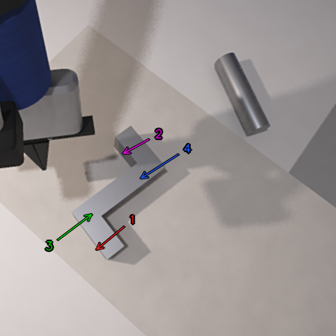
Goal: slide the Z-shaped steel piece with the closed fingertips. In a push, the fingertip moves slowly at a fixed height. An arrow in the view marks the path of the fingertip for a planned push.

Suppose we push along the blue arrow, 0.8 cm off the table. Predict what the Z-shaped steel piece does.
It slides along with almost no turn.
